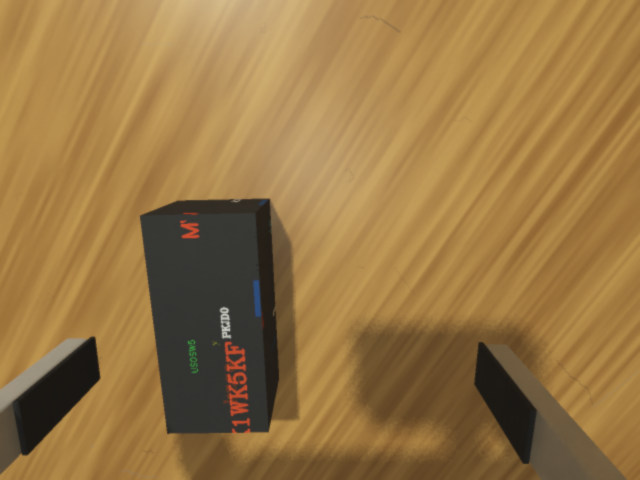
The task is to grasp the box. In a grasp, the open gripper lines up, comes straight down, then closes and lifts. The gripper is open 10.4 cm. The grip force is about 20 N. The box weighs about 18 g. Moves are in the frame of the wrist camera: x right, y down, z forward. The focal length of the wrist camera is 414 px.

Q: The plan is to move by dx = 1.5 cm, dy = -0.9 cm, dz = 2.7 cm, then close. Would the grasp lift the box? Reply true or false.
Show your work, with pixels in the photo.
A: Open fingertips: [185, 308] and [491, 312]
Their height above the table: 1.5 cm
Way in: a finger hits the box at [166, 347].
Answer: false

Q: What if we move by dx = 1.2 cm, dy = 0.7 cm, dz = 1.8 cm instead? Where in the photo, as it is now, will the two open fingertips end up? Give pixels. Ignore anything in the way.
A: [166, 362] and [493, 367]

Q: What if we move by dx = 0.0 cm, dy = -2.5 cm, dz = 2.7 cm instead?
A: [141, 262] and [445, 266]
